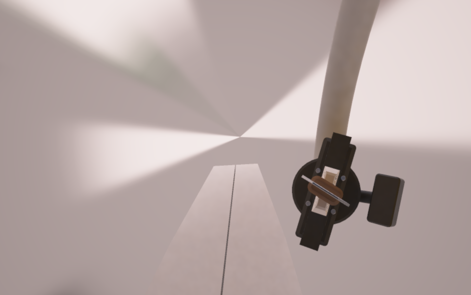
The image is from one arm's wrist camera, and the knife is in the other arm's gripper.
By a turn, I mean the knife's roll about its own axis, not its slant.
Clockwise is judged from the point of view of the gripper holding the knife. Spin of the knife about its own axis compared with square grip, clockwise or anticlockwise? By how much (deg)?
anticlockwise, 15°
